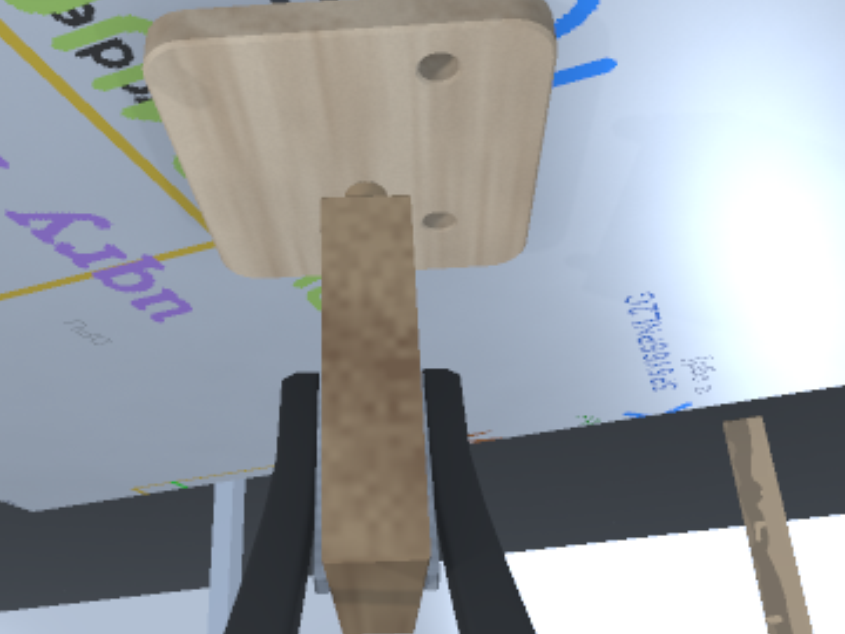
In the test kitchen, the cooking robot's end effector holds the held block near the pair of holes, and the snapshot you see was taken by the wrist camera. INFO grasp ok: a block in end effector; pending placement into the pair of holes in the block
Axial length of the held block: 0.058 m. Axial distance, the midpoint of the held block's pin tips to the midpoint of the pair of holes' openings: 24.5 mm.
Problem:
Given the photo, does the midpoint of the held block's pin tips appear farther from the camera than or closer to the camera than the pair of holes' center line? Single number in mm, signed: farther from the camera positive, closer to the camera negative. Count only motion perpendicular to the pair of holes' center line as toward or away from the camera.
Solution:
-0.9

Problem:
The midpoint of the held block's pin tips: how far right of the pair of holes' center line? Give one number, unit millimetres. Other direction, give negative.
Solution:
-14.2

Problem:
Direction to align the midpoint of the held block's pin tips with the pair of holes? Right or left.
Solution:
right

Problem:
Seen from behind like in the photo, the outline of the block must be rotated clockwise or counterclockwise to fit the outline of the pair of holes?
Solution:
counterclockwise

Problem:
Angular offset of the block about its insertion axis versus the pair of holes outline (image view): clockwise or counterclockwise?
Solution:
clockwise

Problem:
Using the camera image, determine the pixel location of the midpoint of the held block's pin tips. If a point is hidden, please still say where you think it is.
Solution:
(367, 267)

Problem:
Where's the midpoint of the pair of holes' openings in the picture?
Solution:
(439, 155)

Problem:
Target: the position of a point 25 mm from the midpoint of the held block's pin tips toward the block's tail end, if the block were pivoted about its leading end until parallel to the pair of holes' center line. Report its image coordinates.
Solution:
(371, 397)

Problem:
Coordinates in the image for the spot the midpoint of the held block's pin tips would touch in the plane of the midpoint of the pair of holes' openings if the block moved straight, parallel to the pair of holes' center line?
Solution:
(364, 156)

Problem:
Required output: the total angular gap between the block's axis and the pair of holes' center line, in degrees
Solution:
0
